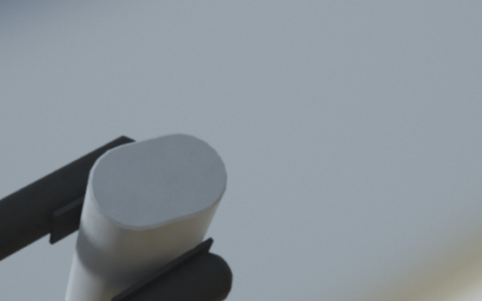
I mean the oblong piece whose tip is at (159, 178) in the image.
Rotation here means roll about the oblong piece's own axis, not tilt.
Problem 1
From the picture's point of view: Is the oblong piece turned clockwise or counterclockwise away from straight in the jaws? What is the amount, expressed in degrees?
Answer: Clockwise, 15 degrees
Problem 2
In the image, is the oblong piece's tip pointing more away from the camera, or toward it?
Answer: Toward
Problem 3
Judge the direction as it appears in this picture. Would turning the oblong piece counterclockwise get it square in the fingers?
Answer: Yes
